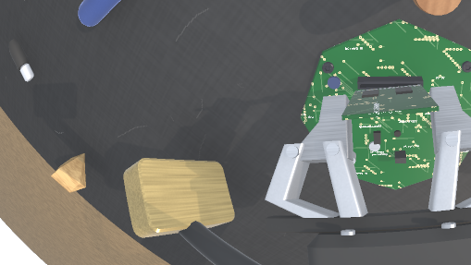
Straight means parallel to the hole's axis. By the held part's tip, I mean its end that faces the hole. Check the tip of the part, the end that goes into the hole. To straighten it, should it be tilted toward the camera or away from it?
Toward the camera
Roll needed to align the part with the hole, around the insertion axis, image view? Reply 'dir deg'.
cw 5.3
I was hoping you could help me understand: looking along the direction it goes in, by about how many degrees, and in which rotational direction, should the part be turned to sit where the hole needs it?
5.3° clockwise
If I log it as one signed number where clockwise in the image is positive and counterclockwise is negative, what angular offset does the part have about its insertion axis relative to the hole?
-5.3°
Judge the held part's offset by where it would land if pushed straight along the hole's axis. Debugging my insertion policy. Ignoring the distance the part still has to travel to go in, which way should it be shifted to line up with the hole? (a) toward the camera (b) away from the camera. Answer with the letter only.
b
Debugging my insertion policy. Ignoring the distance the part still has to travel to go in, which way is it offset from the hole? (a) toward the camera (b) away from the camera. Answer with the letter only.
a
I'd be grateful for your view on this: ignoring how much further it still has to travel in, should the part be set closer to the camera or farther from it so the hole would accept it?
farther
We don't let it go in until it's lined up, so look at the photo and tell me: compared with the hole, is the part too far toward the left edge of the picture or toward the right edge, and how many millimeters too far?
Toward the left edge, 1.3 mm
